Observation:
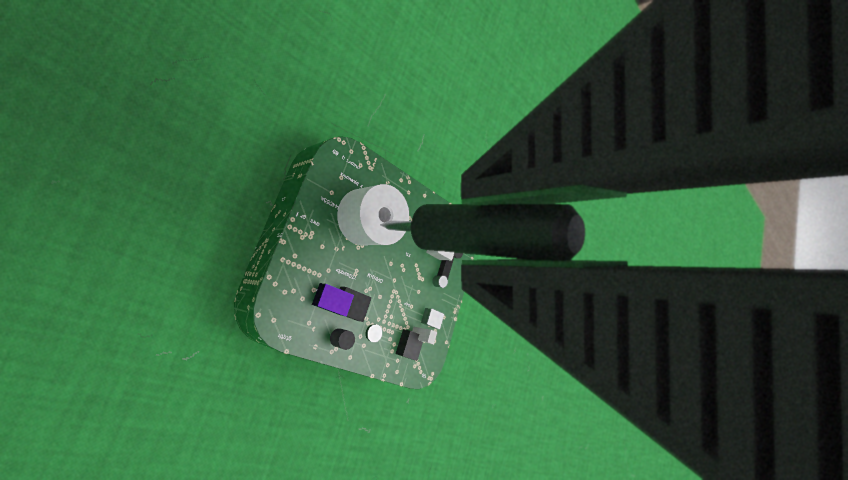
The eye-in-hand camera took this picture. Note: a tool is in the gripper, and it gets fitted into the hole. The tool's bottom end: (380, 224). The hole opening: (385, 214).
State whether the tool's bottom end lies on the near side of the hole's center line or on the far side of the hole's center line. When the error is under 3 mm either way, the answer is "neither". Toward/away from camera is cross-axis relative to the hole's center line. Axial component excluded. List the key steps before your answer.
Leading end at (380, 224), hole at (385, 214)
Gap along the axis ≈ 3.0 mm
Pushed straight in, it lands at (374, 225)
Its miss has a component of 12.6 px to the near side
Scale that way ≈ 2.9 px/mm
Offset = 12.6 / 2.9 = 4.3 mm
=> near side

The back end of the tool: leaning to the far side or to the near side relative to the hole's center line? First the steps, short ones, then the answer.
If it were straight, the tool would be seen about 36° from end-on
It's seen about 40° from end-on
Its back end leans 40 - 36 = 4° to the far side, so its leading end points to the near side
=> far side

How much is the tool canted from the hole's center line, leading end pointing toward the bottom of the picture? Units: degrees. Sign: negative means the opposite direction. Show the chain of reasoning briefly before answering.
Leading end at (380, 224)
50 mm back along its center line: (544, 232)
If it were straight, that would be at (533, 213)
The difference has a component of 21.1 px toward the bottom of the picture
At about 5.16 px/mm, that's 21.1 / 5.16 = 4.1 mm
Its back end leans asin(4.1 / 50) = 5° that way, so its leading end points toward the top of the picture
=> -5

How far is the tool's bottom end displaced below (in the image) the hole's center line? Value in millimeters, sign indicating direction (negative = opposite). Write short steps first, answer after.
Leading end at (380, 224), hole at (385, 214)
Gap along the axis ≈ 3.0 mm
Pushed straight in, it lands at (374, 225)
Its miss has a component of 9.6 px toward the bottom of the picture
Scale that way ≈ 3.55 px/mm
Offset = 9.6 / 3.55 = 2.7 mm
=> 2.7

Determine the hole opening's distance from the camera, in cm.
12.9 cm
